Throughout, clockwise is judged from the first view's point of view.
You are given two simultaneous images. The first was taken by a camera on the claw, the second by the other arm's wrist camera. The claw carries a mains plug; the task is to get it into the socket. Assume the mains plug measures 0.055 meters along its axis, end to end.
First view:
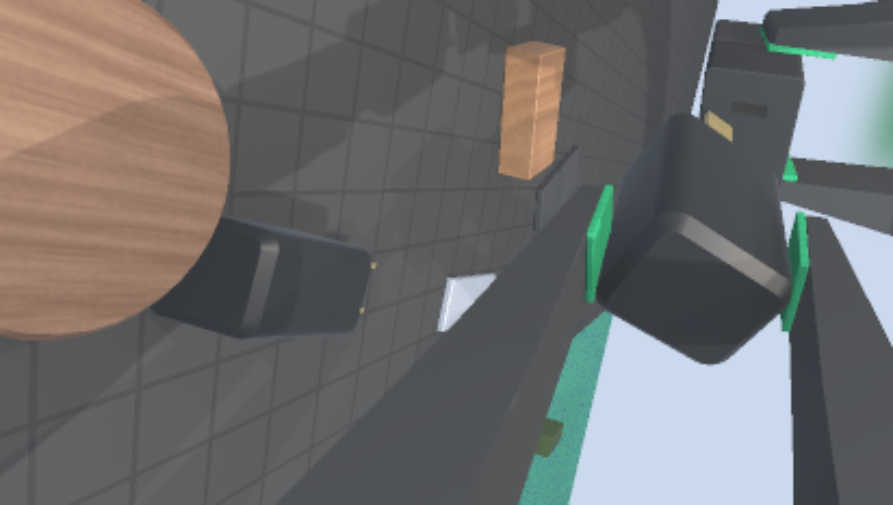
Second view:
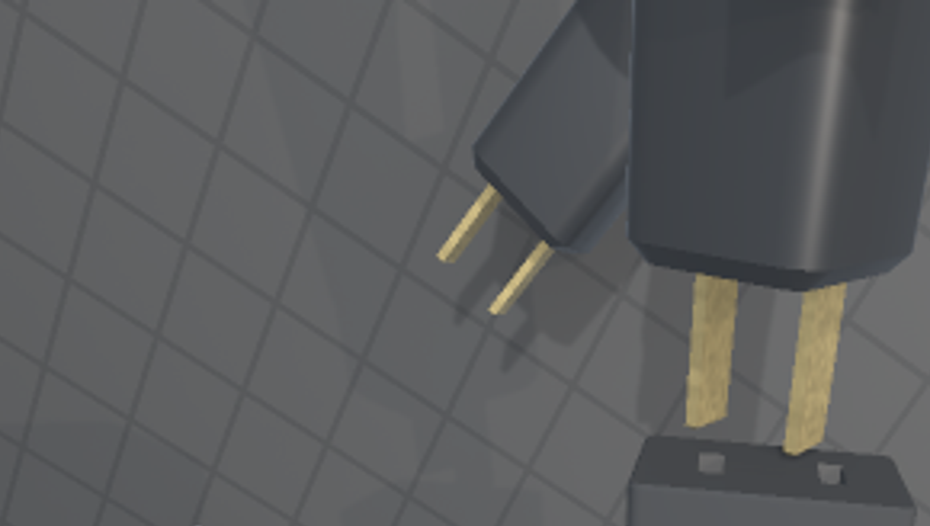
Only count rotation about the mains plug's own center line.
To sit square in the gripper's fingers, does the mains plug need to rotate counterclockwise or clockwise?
counterclockwise
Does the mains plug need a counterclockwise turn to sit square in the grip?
yes
